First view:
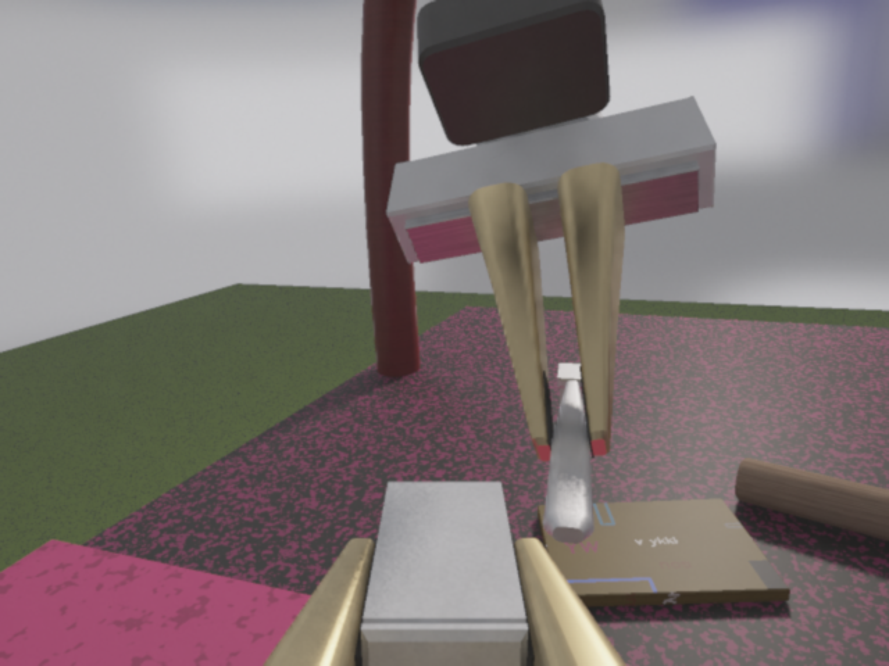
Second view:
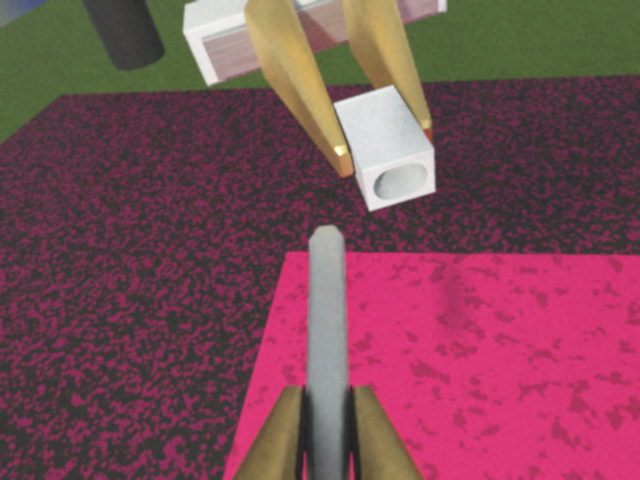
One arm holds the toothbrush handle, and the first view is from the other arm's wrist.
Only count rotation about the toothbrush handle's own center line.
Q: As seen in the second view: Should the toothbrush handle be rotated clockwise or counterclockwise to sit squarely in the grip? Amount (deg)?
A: Clockwise, 11°

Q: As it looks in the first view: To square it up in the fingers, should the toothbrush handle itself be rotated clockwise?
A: No

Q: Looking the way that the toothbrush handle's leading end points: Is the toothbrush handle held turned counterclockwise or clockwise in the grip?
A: Counterclockwise

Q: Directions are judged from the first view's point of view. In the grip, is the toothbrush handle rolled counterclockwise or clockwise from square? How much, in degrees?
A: Clockwise, 11°
